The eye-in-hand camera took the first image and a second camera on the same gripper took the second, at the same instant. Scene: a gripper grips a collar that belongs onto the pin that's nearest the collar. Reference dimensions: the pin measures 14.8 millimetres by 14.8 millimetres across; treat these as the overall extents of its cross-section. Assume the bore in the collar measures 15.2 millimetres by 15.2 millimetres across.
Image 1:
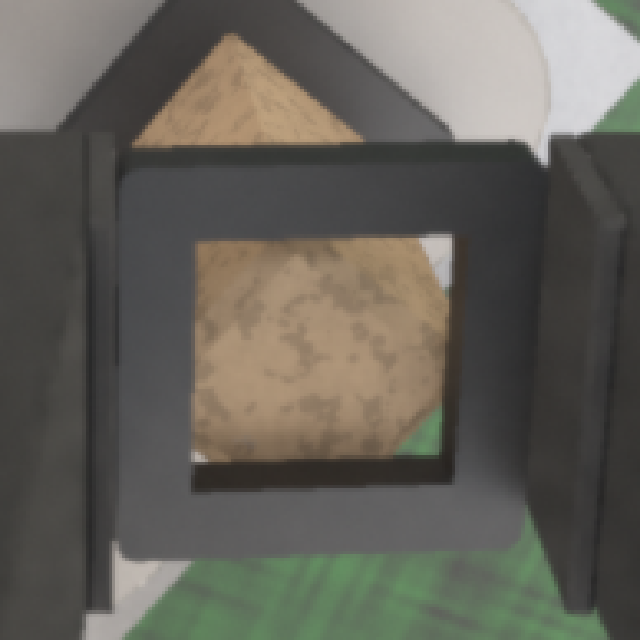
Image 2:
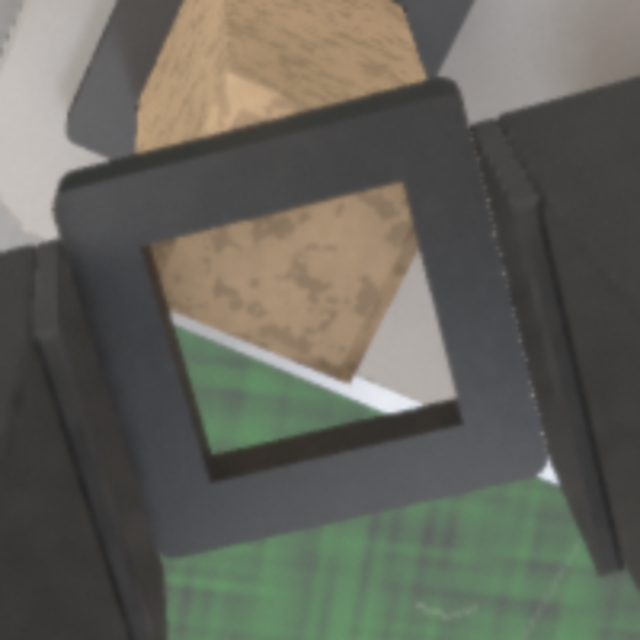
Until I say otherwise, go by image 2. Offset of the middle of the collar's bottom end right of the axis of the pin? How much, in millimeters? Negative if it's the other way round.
0.2
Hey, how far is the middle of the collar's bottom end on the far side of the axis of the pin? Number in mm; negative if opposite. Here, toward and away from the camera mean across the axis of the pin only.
3.9
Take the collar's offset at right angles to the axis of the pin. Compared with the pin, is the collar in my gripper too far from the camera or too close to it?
It's too far from the camera.
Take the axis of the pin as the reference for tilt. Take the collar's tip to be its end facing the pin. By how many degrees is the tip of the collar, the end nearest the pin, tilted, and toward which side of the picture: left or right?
2.3° to the right
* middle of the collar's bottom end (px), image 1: [316, 338]
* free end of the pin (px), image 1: [305, 390]
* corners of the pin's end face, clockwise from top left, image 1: [296, 253], [450, 375], [314, 522], [159, 405]
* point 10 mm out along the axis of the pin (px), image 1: [326, 461]
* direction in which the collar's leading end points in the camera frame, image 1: [-0.09, -0.39, 0.92]
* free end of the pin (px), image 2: [291, 240]
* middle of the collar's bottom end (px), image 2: [303, 311]
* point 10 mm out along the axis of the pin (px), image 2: [298, 298]
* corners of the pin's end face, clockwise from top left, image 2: [240, 107], [430, 189], [340, 367], [154, 289]
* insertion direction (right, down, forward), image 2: [0.02, -0.39, 0.92]
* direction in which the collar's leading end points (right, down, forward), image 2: [0.06, -0.39, 0.92]
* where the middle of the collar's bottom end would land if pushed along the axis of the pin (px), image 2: [302, 301]
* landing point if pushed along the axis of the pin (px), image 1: [313, 328]
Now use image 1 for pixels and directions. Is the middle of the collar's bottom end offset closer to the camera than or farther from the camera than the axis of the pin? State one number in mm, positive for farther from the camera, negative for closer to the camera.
-3.6
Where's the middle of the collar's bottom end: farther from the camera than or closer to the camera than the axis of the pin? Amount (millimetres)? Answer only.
3.6 mm closer
